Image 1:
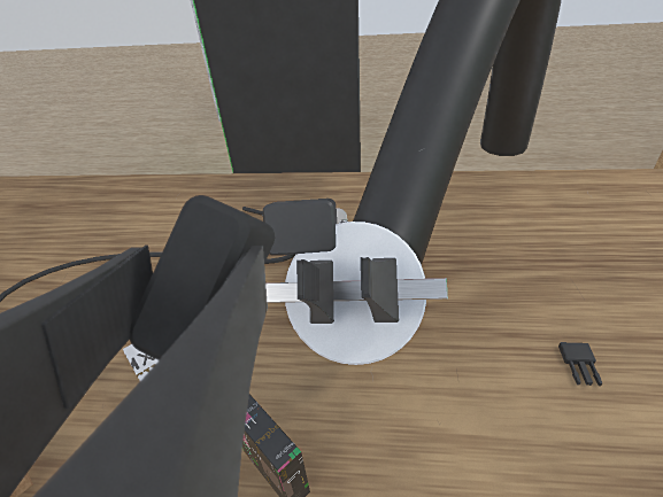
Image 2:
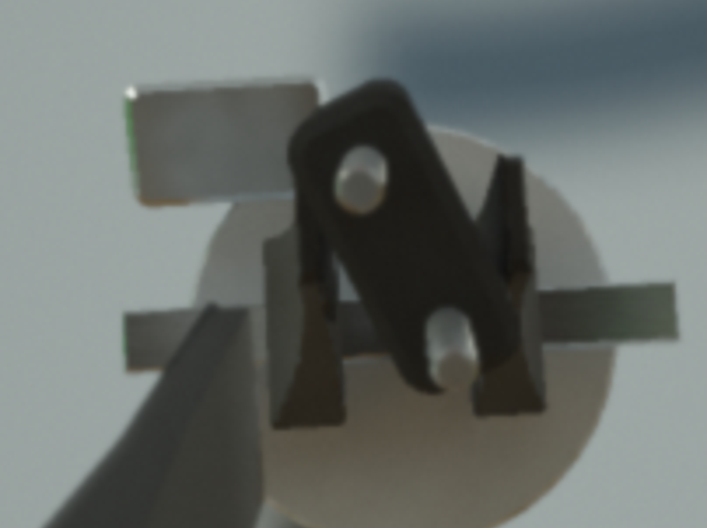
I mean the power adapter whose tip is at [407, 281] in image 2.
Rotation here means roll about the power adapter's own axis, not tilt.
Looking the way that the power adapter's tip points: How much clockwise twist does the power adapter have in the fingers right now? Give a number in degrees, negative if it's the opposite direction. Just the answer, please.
24

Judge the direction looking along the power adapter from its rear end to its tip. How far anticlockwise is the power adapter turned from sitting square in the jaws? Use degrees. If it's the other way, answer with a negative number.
-24

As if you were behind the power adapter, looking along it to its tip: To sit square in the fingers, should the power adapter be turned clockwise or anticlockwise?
anticlockwise
